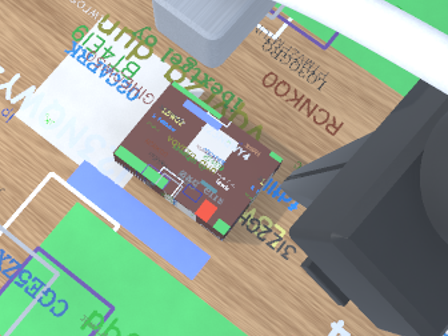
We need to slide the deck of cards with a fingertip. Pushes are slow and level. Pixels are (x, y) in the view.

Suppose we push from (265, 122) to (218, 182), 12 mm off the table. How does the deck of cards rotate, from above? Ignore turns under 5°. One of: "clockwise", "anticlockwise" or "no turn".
clockwise
